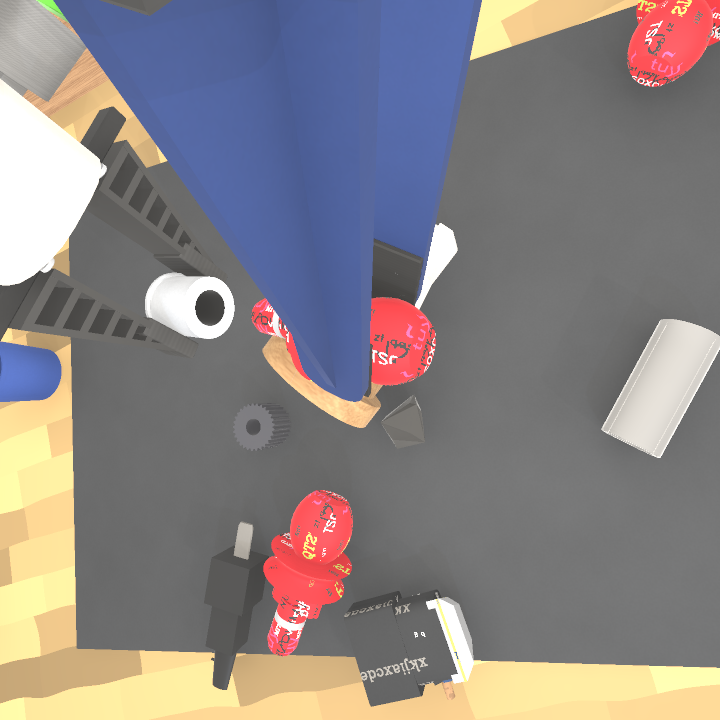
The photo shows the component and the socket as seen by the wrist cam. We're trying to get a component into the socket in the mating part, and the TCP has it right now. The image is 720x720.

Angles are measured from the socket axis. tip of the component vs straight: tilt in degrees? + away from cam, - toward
+2.8°
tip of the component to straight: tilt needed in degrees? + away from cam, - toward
-2.8°
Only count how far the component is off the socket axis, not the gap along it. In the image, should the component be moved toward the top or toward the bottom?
Top
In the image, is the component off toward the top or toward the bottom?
Bottom
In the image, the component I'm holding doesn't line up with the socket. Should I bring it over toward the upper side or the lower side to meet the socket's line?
upper
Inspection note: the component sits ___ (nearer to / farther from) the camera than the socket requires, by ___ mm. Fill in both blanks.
Farther from, 2 mm
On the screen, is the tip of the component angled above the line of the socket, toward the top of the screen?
Yes
